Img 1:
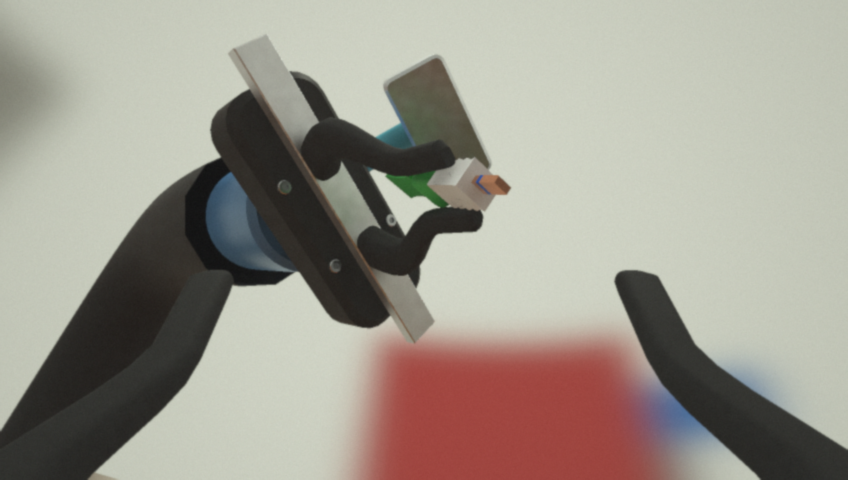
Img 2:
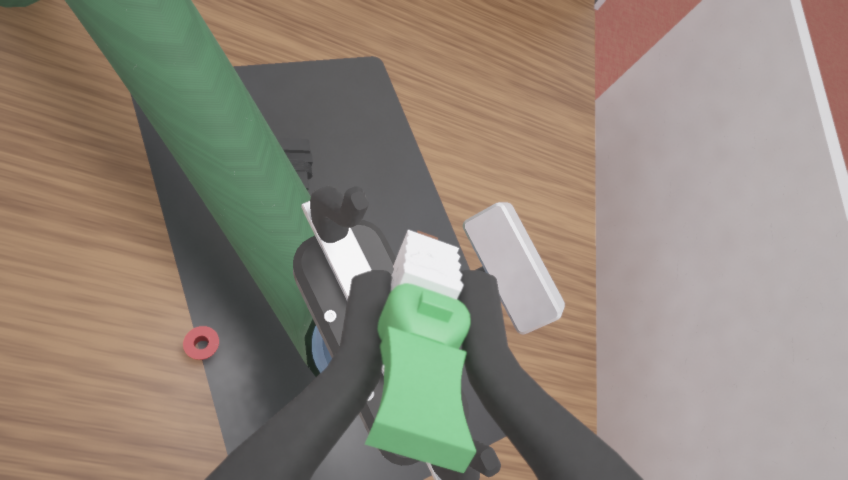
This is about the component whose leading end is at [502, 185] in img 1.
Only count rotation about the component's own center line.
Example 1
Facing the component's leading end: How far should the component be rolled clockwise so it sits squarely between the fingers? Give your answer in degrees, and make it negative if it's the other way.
21
